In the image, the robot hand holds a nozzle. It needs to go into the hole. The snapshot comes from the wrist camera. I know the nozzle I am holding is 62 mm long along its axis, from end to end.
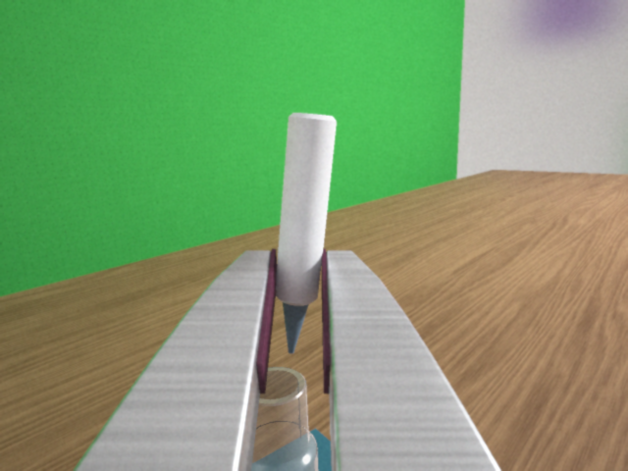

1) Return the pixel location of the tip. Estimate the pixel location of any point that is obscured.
[291, 352]

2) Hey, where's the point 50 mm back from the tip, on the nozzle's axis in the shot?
[308, 164]

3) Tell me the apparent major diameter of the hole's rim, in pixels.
50 px

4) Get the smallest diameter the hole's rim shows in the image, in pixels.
29 px

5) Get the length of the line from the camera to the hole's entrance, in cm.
11.3 cm

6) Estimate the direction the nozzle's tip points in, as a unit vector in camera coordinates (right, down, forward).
[-0.10, 0.97, 0.24]

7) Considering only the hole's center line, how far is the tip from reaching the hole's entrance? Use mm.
3.8 mm

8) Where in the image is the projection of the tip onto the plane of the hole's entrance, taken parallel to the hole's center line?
[291, 365]

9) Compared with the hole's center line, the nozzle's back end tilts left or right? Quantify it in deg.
Right, 7.6 deg

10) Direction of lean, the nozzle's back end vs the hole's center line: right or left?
Right

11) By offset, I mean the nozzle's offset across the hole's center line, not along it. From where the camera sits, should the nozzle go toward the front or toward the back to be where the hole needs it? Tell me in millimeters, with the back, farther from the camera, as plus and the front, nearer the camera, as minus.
-7.9 mm
